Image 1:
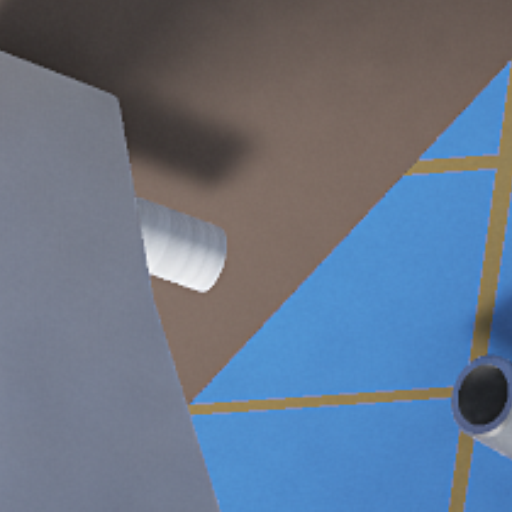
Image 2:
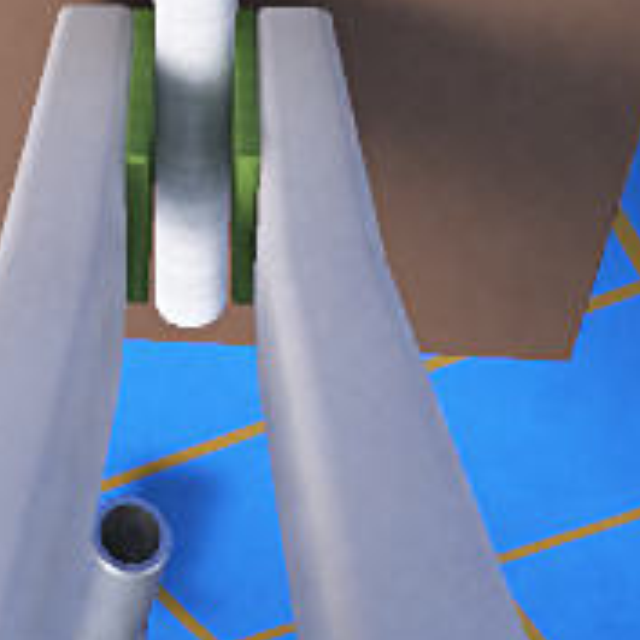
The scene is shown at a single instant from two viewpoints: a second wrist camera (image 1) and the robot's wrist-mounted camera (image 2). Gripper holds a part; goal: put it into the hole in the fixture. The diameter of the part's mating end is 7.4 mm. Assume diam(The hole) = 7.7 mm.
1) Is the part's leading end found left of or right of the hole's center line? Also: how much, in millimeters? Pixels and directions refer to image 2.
left, 1.0 mm

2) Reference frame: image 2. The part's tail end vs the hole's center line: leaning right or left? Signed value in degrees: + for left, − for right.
+11

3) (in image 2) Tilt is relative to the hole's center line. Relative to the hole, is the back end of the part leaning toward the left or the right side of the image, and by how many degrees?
Toward the left side, 11 degrees

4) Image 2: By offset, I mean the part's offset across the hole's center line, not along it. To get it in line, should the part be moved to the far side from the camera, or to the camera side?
To the far side from the camera, 1.9 mm.

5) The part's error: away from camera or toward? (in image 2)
Toward the camera.
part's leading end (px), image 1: (209, 258)
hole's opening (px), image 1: (482, 394)
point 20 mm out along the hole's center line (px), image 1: (367, 328)
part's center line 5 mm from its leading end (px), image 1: (170, 244)
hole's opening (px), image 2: (130, 533)
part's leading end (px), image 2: (190, 297)
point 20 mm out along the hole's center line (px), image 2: (161, 429)
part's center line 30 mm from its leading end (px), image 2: (194, 75)
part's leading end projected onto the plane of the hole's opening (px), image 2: (118, 544)
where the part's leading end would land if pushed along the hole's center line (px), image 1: (478, 411)

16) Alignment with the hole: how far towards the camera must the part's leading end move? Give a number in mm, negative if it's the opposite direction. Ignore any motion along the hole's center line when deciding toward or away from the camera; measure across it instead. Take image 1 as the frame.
-0.5
